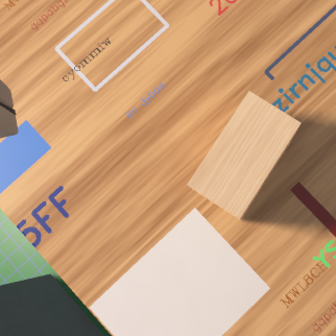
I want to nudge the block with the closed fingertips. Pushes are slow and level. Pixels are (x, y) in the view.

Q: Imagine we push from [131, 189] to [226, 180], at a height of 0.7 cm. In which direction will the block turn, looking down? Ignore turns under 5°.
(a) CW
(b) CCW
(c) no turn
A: b
